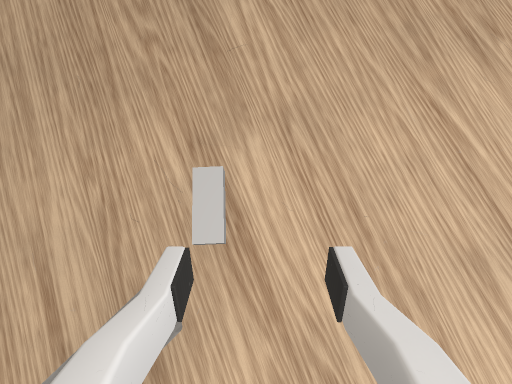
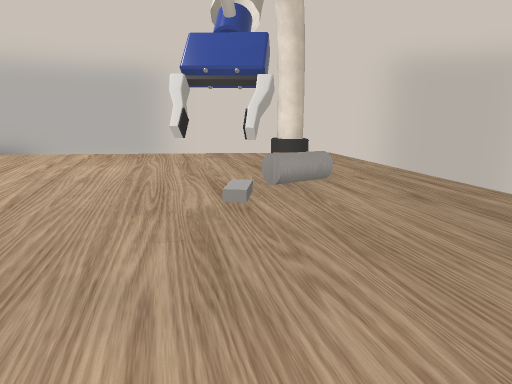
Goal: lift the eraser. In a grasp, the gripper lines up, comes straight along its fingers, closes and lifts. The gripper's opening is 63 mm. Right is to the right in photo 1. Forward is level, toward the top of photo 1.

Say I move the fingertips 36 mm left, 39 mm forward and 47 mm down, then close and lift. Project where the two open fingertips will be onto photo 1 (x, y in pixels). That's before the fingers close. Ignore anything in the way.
(158, 202) and (252, 202)

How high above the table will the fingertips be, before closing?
8 mm

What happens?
It's held firmly, and lifts cleanly.

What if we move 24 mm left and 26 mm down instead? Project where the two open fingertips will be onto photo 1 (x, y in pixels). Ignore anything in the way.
(159, 262) and (272, 262)

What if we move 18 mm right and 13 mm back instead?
(229, 292) and (367, 291)

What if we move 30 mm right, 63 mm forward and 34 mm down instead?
(256, 161) and (354, 160)

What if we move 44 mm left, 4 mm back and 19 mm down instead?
(117, 271) and (235, 270)
